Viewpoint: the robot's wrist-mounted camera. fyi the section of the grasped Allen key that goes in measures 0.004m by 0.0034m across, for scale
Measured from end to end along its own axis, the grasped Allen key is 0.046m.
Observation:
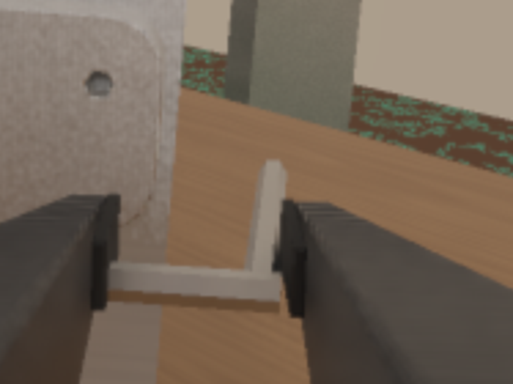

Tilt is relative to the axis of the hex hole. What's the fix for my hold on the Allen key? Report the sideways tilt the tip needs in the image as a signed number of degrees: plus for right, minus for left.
-6°

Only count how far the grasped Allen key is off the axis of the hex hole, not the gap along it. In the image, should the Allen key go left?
Yes

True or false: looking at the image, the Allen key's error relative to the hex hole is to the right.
True

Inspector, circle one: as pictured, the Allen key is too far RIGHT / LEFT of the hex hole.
Right

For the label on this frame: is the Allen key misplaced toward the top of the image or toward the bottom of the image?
Bottom
